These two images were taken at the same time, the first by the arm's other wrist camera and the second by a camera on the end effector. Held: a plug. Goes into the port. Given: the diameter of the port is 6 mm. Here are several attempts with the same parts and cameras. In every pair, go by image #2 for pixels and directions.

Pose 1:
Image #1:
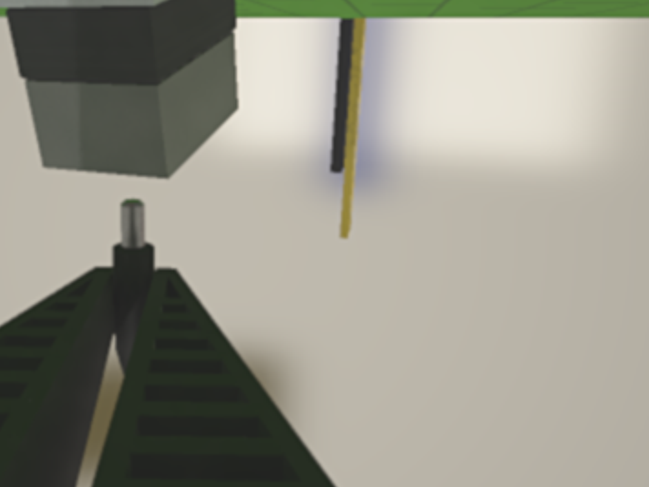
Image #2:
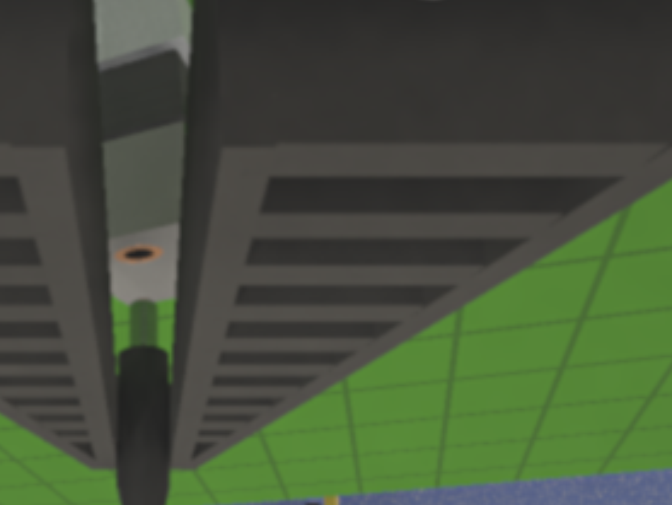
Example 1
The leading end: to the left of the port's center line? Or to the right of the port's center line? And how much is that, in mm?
0 mm
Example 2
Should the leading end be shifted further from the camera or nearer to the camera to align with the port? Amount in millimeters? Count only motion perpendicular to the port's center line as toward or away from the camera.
Further, 2 mm
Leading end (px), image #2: (143, 302)
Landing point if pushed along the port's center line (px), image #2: (138, 250)

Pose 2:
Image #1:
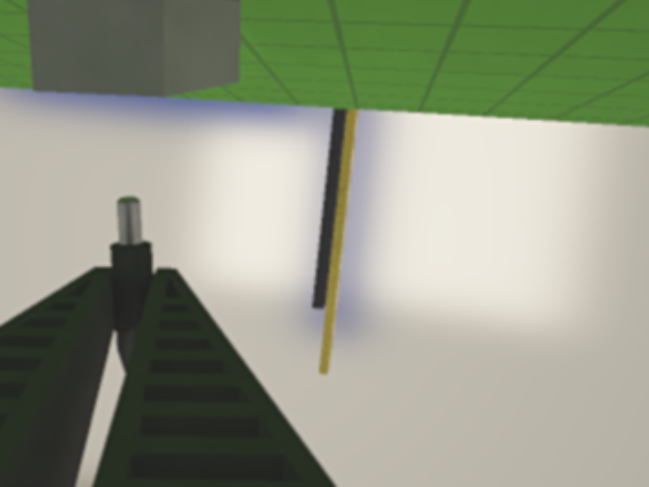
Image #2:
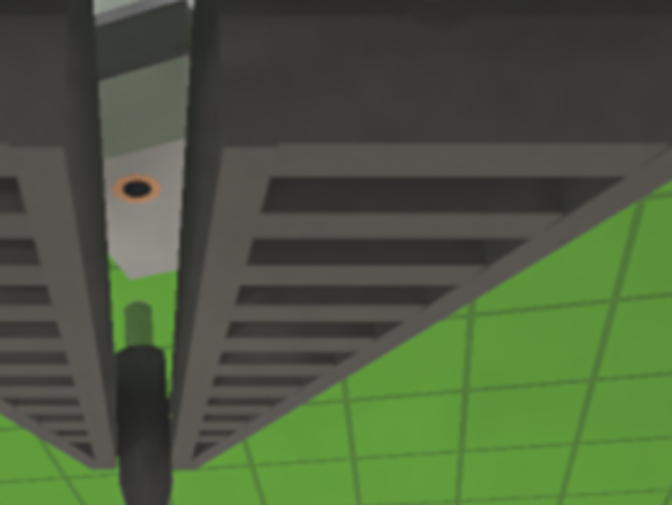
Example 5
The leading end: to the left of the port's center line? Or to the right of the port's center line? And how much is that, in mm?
0 mm
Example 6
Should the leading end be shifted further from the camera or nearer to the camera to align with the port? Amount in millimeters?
Nearer, 4 mm
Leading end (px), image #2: (137, 305)
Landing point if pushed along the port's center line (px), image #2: (136, 199)
